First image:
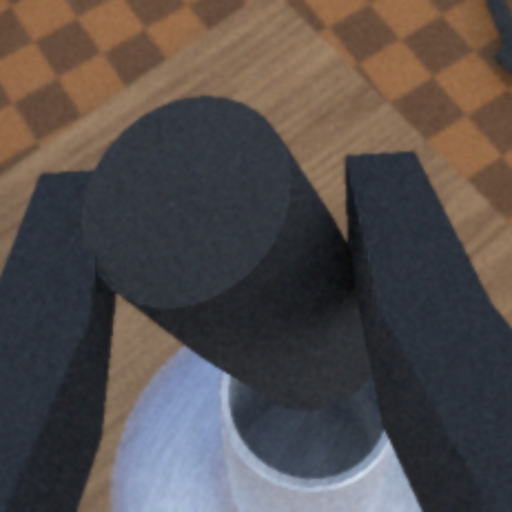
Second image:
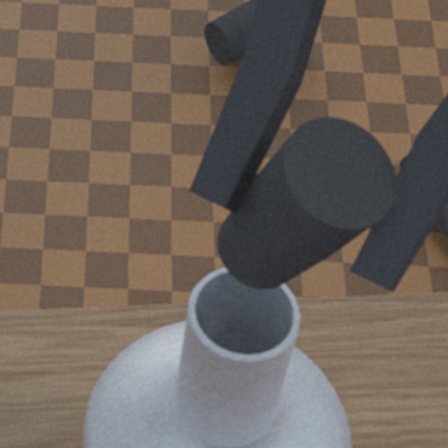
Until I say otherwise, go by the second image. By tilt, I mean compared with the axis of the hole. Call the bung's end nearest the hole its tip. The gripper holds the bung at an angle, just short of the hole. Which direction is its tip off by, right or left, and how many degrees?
Left, 18 degrees

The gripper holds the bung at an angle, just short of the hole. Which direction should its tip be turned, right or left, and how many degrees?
Right, 18 degrees

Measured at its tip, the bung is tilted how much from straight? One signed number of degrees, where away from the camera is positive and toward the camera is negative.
+9°
